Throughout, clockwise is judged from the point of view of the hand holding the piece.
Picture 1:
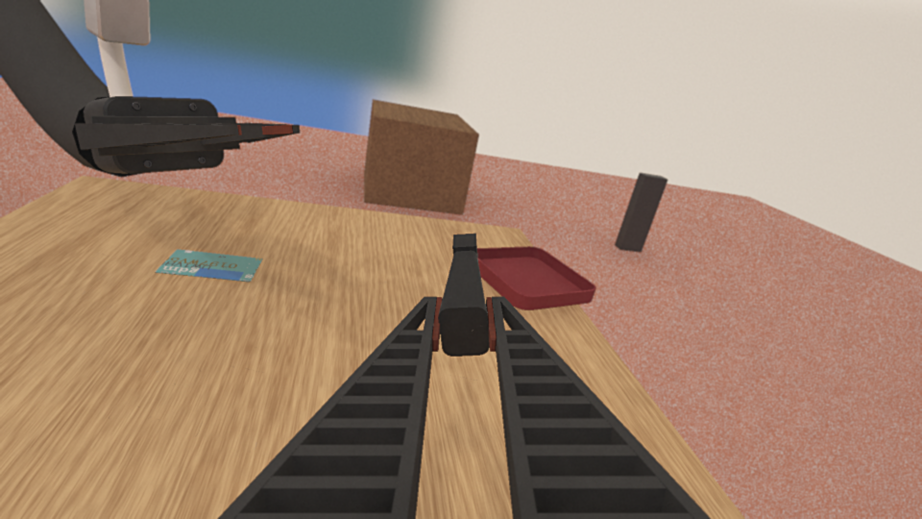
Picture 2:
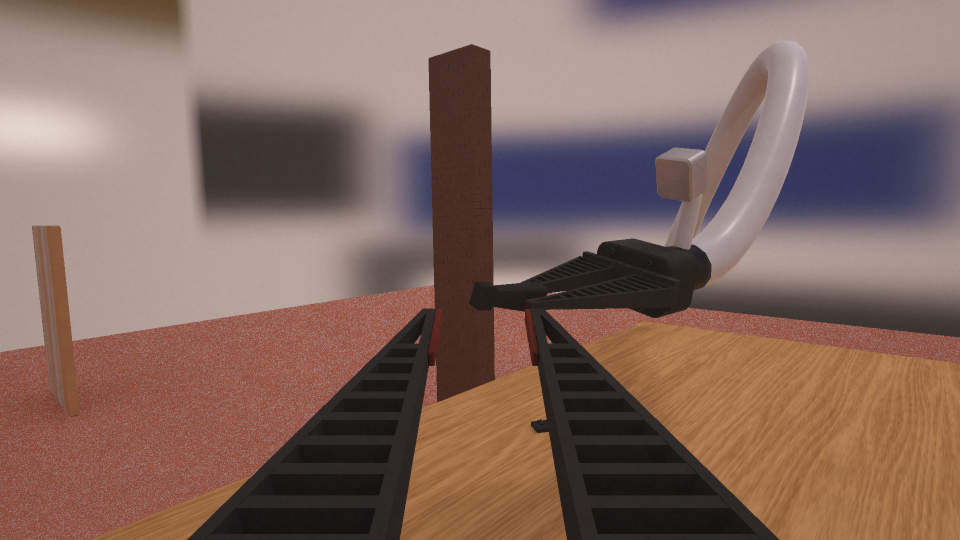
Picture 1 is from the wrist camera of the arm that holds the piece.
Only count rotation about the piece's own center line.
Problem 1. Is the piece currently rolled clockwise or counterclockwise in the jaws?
Counterclockwise
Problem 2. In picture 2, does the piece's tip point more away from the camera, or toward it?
Toward
